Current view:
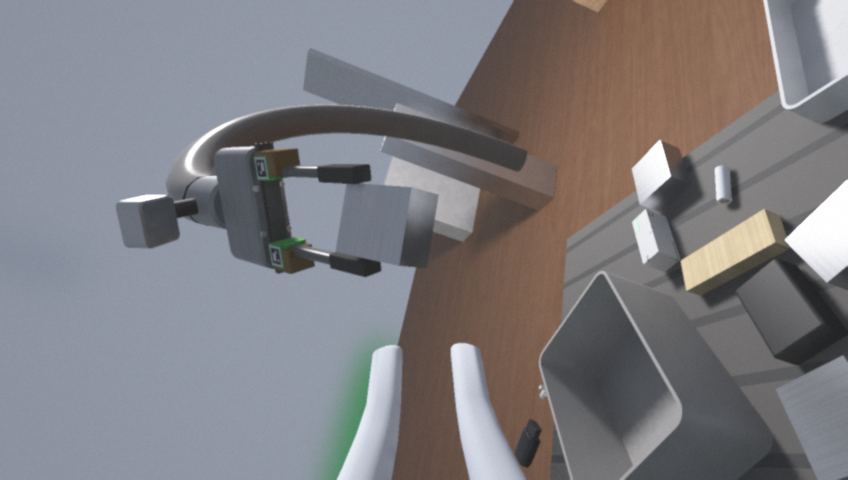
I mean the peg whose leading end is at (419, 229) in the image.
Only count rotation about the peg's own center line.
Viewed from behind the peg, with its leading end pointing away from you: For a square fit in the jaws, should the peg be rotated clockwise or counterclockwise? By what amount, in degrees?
20 deg clockwise
